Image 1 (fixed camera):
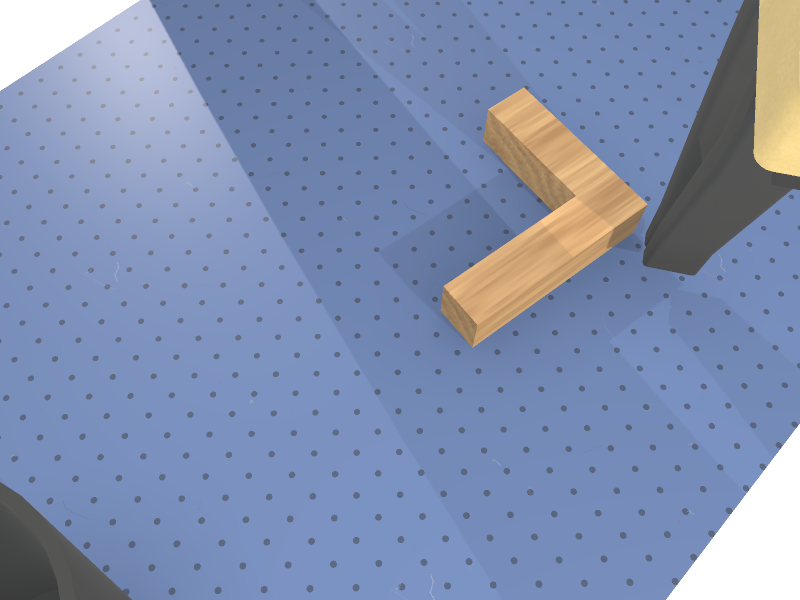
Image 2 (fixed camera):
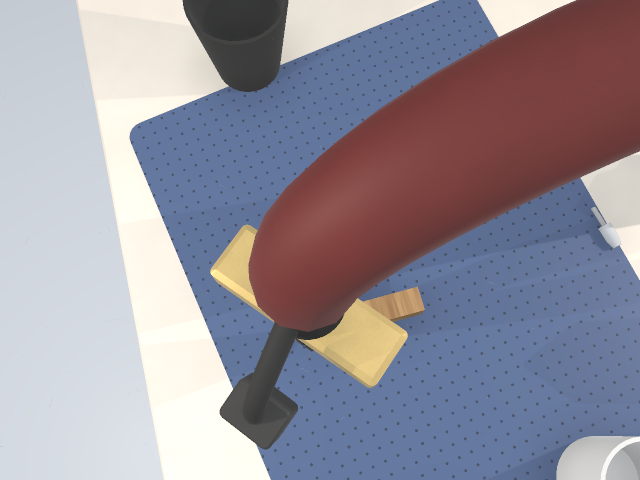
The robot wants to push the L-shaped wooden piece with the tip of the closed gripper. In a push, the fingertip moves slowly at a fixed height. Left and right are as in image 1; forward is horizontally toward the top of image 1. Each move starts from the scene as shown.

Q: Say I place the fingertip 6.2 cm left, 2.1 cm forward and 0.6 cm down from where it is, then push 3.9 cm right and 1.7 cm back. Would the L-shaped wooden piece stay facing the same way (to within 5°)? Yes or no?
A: No

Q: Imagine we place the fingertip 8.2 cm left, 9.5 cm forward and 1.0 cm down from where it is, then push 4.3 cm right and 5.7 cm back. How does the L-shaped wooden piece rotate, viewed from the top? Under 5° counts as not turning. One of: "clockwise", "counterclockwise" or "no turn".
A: clockwise

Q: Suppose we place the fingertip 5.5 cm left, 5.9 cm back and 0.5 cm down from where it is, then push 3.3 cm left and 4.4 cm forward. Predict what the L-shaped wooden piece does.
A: It slides, and turns clockwise by about 25° (seen from above).

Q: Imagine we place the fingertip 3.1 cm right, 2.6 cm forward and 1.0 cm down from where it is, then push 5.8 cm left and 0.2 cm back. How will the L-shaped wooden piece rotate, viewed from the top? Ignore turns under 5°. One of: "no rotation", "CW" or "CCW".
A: no rotation

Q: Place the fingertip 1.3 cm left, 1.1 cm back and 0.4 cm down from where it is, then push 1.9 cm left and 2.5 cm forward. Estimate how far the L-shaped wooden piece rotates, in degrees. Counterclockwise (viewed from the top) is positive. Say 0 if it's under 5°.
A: 18

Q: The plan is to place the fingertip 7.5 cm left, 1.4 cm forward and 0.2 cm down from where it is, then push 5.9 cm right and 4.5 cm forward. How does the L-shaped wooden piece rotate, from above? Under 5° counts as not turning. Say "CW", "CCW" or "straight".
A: CW

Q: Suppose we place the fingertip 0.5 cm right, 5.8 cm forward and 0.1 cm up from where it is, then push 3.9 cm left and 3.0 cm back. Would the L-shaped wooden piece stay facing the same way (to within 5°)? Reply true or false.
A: true

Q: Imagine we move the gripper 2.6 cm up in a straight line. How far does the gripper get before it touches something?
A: All the way

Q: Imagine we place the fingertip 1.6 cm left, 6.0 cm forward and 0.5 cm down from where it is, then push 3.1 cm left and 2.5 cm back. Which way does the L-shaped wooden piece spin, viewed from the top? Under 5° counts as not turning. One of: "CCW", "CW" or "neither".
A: CCW

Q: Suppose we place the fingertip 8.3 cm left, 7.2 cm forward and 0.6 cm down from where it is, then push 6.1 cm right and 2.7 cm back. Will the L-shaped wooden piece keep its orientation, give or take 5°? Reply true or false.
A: false

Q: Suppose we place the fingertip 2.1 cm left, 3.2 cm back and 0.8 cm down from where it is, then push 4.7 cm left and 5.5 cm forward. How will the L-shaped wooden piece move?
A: It slides, and turns clockwise by about 40° (seen from above).

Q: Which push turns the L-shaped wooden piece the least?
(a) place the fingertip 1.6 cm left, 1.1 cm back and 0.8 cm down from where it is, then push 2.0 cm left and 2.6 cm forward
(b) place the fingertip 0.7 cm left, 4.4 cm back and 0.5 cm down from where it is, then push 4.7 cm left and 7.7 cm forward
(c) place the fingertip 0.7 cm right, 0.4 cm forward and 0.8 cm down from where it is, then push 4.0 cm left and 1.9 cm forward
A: (b)
